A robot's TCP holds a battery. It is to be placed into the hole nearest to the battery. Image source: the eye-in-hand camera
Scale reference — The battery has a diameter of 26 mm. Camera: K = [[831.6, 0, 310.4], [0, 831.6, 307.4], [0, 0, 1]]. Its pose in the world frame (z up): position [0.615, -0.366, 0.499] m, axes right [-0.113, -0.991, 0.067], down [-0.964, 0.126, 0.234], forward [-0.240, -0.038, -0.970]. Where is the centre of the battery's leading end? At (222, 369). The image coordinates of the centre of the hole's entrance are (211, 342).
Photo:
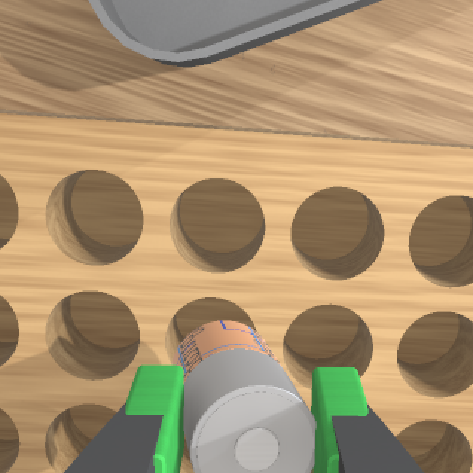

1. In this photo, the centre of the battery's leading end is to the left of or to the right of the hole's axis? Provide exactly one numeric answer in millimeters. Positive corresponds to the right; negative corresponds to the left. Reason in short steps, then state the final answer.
Leading end at (222, 369), hole at (211, 342)
Gap along the axis ≈ 31.2 mm
Pushed straight in, it lands at (226, 336)
Its miss has a component of 13.7 px to the right
Scale that way ≈ 3.46 px/mm
Offset = 13.7 / 3.46 = 4.0 mm
Answer: 4.0
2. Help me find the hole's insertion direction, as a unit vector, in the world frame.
[0.00, 0.00, -1.00]
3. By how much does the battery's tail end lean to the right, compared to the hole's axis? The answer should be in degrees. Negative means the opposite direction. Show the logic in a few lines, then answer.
Leading end at (222, 369)
50 mm back along its center line: (256, 448)
If it were straight, that would be at (213, 447)
The difference has a component of 43.1 px to the right
At about 5.08 px/mm, that's 43.1 / 5.08 = 8.5 mm
Its tail end leans asin(8.5 / 50) = 10° that way, so its leading end points to the left
Answer: 10
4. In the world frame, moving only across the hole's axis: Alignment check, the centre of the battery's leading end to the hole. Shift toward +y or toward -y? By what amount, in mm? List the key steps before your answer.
Move to the right ≈ -4.0 mm, along [-0.28, -0.96, 0.00]
Move further from the camera ≈ 2.4 mm, along [-0.96, 0.28, 0.00]
y: -4.0 × -0.96 + 2.4 × 0.28 = 4.5 mm
Answer: +y, 4.5 mm
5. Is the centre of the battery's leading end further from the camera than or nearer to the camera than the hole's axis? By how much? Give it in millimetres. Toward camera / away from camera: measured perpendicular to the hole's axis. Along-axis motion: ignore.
Nearer, 2.4 mm
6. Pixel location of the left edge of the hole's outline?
(165, 335)
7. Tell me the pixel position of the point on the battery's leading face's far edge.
(215, 417)
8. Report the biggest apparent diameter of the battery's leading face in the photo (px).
103 px
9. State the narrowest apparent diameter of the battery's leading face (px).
95 px
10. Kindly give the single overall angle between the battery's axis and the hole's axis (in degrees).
10 deg
